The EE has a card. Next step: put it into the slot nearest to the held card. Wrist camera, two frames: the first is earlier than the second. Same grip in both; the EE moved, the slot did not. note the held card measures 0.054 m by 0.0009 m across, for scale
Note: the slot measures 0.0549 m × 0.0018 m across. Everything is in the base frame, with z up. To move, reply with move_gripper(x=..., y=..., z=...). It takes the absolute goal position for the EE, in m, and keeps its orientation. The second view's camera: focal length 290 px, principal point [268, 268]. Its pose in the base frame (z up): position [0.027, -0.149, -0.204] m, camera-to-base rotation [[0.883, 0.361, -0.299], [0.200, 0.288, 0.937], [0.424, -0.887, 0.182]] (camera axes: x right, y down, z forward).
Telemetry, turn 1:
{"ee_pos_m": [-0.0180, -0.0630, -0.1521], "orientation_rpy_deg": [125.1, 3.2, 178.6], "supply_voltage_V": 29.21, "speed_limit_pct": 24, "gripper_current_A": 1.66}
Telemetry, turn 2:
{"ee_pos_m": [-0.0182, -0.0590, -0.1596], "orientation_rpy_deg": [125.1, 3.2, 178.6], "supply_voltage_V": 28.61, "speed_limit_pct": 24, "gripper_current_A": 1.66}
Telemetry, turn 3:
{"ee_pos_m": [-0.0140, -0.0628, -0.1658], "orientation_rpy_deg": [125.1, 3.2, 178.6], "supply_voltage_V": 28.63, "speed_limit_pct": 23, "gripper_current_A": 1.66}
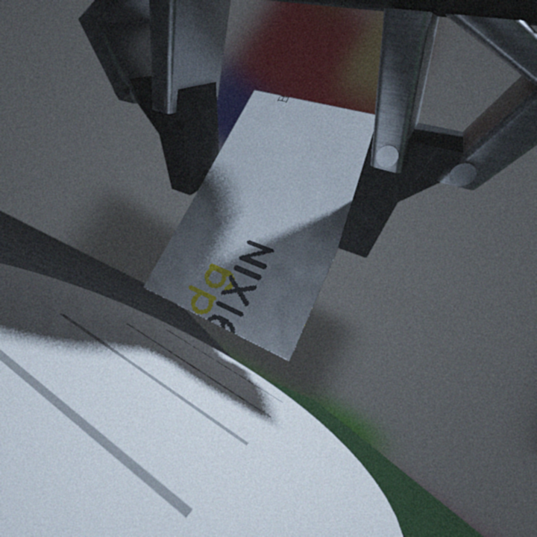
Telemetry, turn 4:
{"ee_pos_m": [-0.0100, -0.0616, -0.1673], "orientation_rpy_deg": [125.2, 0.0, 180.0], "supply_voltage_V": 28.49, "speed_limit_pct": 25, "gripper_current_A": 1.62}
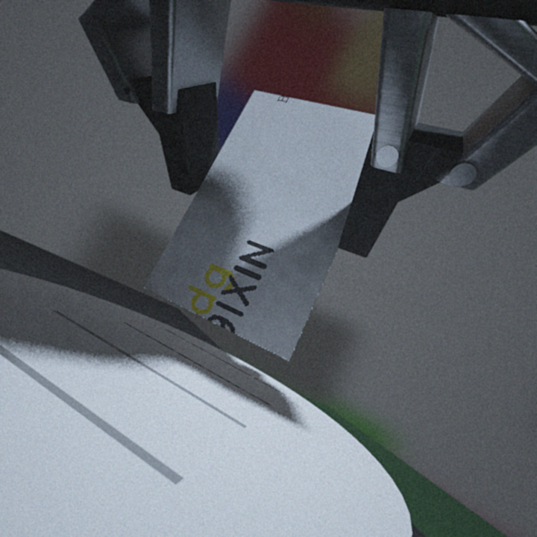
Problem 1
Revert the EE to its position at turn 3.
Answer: move_gripper(x=-0.0140, y=-0.0628, z=-0.1658)

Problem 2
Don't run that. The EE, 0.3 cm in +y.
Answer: move_gripper(x=-0.0100, y=-0.0586, z=-0.1673)

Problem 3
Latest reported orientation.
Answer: [125.2, 0.0, 180.0]
